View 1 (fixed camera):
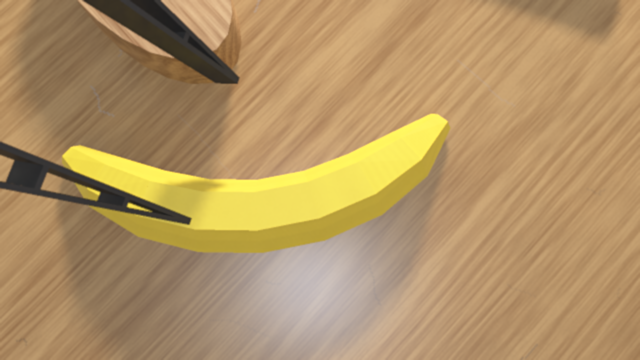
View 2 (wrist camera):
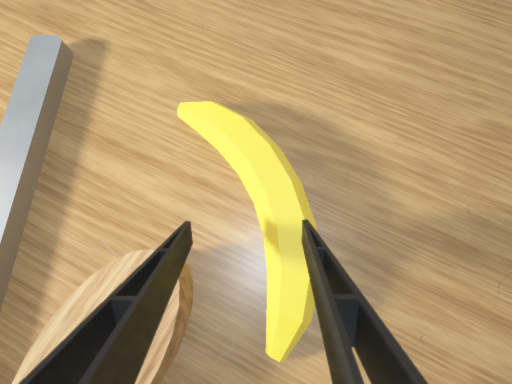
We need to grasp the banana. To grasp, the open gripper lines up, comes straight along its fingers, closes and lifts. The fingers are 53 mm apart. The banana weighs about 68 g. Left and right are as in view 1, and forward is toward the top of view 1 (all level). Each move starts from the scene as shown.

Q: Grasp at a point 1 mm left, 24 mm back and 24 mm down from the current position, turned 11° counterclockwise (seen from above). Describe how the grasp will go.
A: It's held firmly, and lifts cleanly.

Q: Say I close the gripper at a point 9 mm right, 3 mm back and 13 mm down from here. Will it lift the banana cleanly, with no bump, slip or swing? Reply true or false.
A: false

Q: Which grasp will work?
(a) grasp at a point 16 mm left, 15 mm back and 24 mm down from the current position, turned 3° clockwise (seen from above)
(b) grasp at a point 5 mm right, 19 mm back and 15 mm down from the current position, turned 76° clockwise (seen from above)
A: (a)

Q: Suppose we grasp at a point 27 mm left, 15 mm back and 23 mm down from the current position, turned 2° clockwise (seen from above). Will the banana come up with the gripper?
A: Yes.

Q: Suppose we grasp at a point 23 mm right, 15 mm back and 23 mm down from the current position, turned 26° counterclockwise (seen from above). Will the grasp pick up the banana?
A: Yes.

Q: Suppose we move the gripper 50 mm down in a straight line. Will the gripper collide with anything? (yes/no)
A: yes

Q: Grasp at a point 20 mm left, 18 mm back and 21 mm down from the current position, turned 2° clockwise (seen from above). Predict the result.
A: It's held firmly, and lifts cleanly.

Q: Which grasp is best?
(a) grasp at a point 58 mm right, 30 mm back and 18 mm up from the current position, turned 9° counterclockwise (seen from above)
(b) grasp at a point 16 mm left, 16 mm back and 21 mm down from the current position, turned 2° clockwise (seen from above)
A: (b)

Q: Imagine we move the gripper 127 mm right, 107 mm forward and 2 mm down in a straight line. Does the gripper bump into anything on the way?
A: No.
